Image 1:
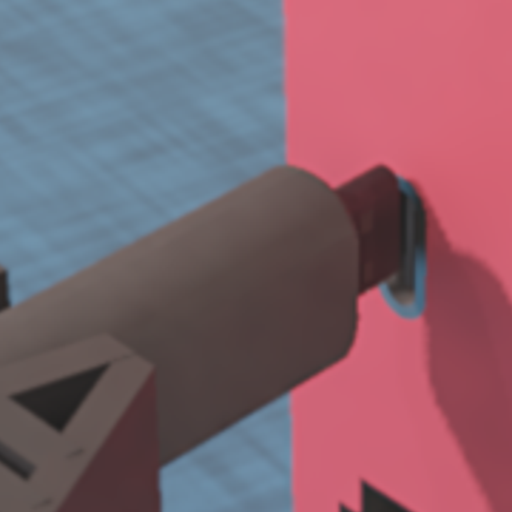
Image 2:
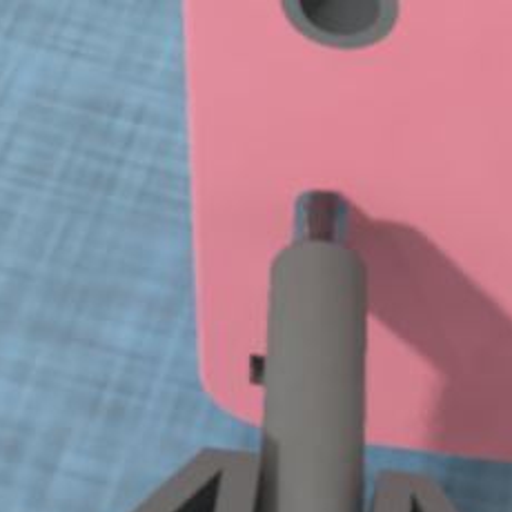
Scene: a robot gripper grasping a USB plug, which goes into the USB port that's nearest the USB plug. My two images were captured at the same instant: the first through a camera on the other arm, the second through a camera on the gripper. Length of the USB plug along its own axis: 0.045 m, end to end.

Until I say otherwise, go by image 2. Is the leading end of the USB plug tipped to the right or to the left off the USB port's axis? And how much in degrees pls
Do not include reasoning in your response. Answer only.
5° left
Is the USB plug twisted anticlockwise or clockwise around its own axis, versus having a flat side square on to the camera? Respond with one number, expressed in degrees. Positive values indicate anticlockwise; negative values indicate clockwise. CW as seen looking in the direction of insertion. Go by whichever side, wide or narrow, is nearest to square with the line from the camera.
-2
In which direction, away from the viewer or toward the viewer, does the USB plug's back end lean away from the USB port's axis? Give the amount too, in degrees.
0°
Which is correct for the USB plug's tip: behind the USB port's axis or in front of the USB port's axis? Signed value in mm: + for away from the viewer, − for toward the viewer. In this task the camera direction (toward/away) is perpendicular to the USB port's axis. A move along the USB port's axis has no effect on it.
-2.6
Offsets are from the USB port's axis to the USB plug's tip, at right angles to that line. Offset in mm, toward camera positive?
2.6 mm
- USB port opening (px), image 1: [401, 247]
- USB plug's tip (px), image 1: [388, 220]
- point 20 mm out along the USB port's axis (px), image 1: [163, 362]
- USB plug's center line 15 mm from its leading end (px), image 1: [223, 313]
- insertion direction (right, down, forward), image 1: [0.74, -0.43, 0.51]
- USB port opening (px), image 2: [318, 226]
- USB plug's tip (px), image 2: [319, 219]
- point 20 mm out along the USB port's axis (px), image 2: [293, 411]
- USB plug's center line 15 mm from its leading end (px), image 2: [314, 360]
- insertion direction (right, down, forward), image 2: [0.07, -0.90, 0.43]
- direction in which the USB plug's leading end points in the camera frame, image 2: [-0.01, -0.91, 0.41]
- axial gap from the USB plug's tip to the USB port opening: 1.2 mm
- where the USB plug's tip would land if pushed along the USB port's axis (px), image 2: [321, 208]
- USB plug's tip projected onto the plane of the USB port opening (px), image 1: [402, 213]
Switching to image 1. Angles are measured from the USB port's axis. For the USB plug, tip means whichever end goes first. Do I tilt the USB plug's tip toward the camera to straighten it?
Yes.
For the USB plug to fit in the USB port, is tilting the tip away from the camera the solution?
No
